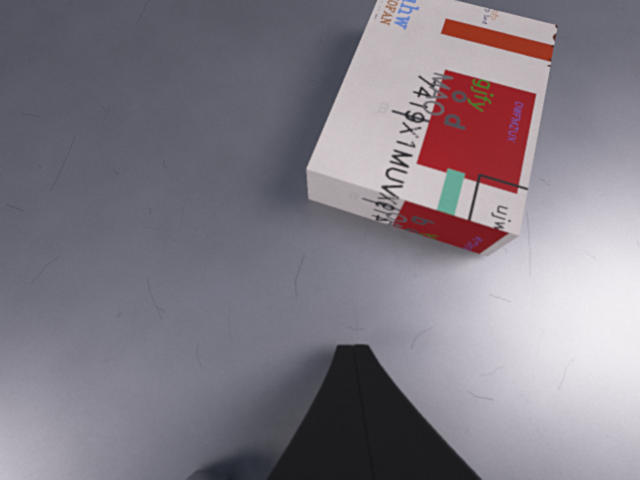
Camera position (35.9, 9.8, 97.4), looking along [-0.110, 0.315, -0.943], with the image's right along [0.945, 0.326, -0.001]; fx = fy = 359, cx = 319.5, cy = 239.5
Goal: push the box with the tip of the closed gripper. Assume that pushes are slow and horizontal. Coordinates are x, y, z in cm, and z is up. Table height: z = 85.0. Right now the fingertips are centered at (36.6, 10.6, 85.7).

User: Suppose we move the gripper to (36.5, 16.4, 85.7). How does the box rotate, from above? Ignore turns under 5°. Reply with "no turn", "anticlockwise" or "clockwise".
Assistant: no turn

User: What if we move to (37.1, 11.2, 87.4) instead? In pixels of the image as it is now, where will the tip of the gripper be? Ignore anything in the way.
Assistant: (378, 329)

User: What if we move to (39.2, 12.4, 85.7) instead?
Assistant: (445, 320)
